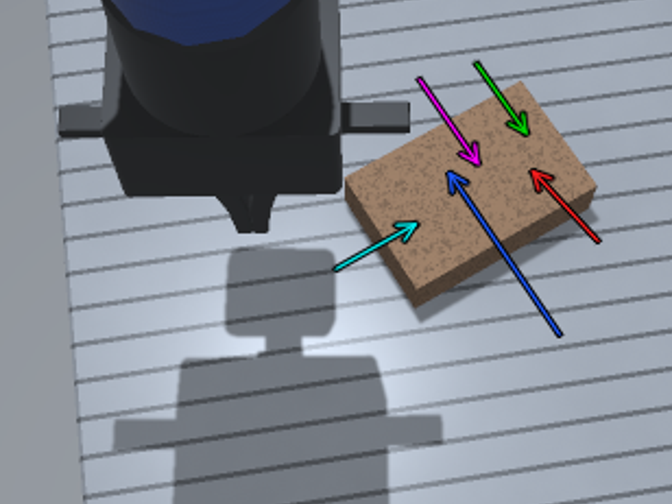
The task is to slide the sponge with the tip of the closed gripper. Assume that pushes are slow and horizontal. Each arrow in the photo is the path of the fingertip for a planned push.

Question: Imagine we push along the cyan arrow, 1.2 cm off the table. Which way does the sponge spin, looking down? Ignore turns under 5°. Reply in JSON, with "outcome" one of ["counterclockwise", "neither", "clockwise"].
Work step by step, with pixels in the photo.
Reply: The push goes from (336, 268) to (415, 224).
In the photo, it goes mostly right.
The center of mass is at (468, 193).
The push's line passes through the center of mass.
Pushing right, through the center of mass, slides it with almost no turn.
Answer: {"outcome": "neither"}
